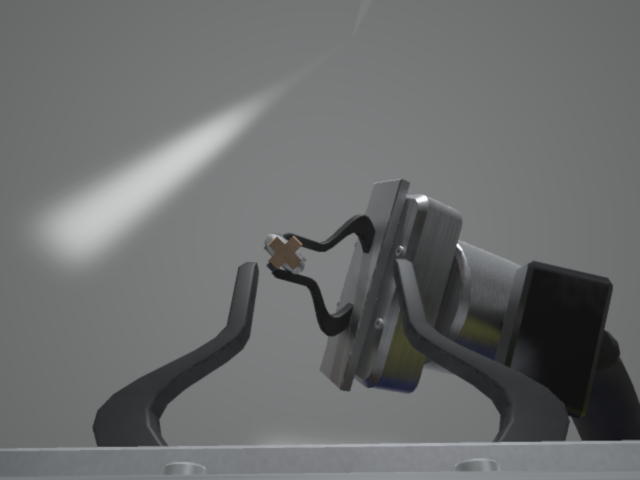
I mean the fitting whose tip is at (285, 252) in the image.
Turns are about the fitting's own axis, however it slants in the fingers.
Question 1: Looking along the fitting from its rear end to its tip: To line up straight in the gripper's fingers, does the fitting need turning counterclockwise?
no
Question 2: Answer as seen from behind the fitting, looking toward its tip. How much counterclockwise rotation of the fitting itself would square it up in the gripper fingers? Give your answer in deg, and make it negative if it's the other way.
-28
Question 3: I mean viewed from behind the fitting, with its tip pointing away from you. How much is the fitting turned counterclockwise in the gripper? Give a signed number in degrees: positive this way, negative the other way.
+28
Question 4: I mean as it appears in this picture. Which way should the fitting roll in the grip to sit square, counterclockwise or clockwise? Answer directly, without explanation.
counterclockwise
